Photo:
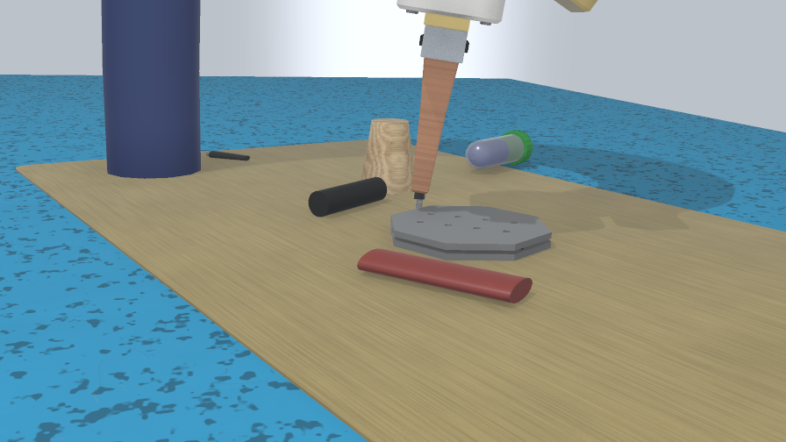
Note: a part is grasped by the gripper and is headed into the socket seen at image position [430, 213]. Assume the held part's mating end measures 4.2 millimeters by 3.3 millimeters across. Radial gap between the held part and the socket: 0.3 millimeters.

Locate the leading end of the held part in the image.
(418, 208)

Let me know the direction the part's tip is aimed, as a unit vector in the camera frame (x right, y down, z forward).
[-0.09, 0.99, 0.05]

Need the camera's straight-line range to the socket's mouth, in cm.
46.2 cm

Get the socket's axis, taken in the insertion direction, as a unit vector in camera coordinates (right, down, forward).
[-0.03, 0.97, 0.24]

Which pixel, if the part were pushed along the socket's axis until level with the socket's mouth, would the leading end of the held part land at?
(418, 209)

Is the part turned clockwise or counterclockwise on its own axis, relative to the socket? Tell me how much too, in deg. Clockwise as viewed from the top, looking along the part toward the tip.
Can't tell exactly from this view: probably between 24.0° clockwise and 41.0° counterclockwise. I'd look again from closer, or from another side.

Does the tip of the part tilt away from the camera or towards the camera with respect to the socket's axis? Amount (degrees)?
Hard to tell from this view: probably between 36.0° towards and 3.0° towards. I'd look again from closer, or from another side.

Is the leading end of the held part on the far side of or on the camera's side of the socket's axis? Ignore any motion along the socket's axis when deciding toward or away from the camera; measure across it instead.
Far side
